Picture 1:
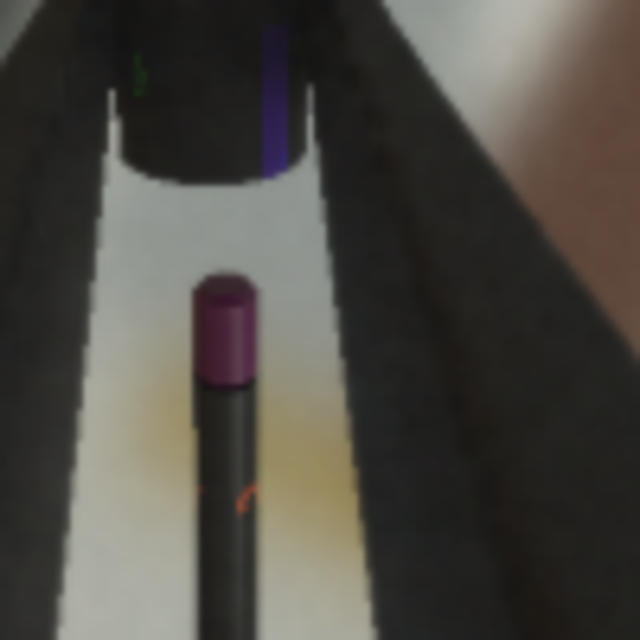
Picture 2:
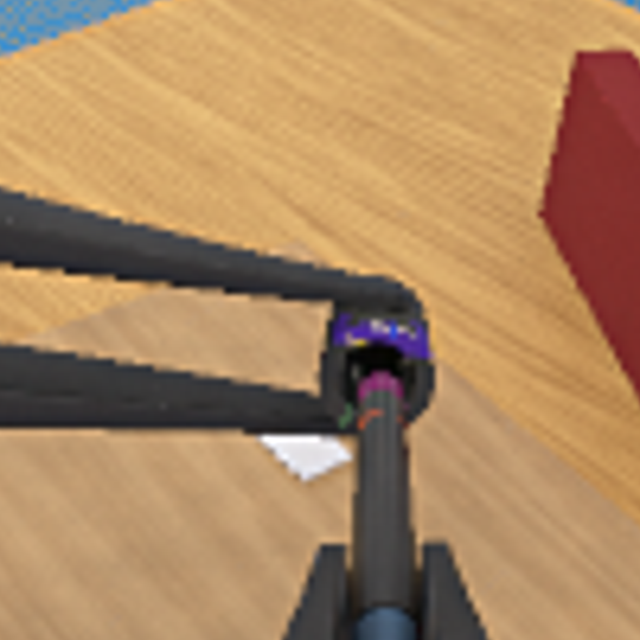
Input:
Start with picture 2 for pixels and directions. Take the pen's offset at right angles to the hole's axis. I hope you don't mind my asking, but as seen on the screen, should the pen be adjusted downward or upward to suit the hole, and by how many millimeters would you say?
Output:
Downward, 1.3 mm
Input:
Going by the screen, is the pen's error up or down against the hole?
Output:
The error is up on the screen.
